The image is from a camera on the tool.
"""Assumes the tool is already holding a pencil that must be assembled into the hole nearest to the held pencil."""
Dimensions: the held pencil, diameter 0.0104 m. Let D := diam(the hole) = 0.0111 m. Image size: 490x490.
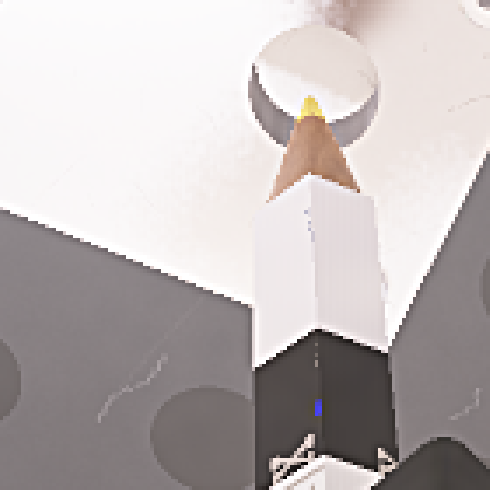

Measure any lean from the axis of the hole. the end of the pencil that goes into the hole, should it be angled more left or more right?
right
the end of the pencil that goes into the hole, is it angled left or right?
left
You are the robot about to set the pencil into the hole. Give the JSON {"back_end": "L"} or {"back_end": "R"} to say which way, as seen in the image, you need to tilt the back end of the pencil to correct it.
{"back_end": "L"}
